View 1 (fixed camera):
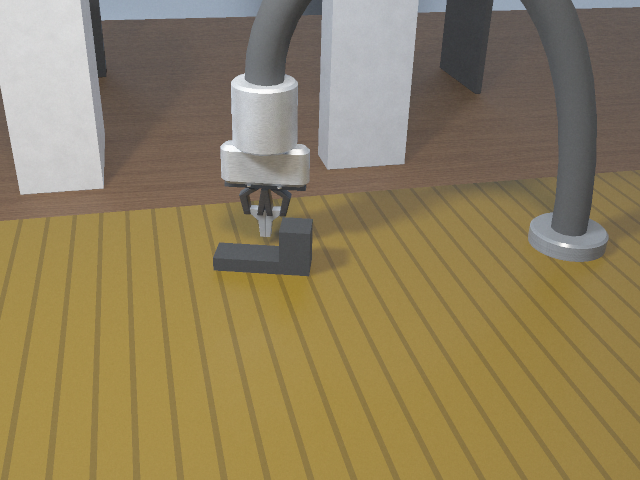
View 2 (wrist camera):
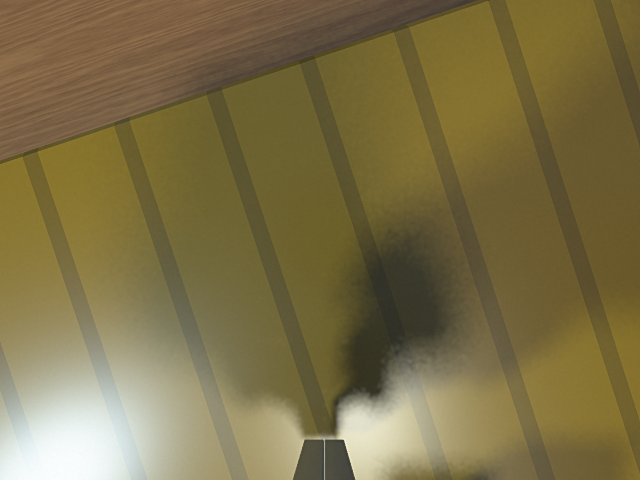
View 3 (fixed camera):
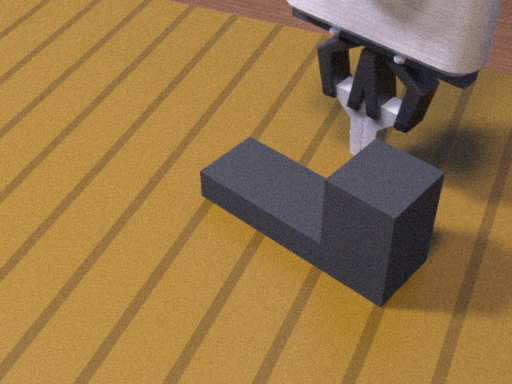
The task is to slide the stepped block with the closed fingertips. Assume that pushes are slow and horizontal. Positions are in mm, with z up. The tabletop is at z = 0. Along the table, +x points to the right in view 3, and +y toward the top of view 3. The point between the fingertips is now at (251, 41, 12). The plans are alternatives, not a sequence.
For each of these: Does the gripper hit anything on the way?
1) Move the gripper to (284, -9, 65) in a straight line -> No.
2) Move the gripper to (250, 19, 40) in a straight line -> No.
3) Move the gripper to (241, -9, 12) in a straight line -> Yes.
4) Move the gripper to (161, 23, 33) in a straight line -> No.
